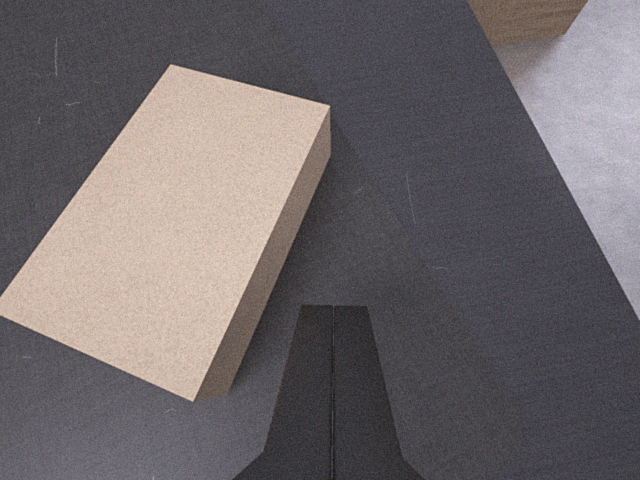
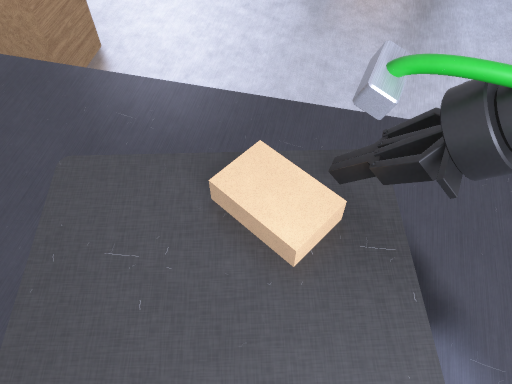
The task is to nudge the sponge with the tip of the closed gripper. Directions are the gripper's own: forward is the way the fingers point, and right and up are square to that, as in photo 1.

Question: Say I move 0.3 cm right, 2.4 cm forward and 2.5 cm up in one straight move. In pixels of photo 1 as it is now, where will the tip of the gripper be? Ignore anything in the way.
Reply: (343, 229)

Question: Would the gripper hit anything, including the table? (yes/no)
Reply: no

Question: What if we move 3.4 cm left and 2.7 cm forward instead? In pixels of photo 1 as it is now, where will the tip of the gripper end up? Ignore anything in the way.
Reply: (248, 285)

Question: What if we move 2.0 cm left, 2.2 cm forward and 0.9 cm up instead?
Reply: (280, 273)

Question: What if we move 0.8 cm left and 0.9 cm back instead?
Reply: (306, 351)
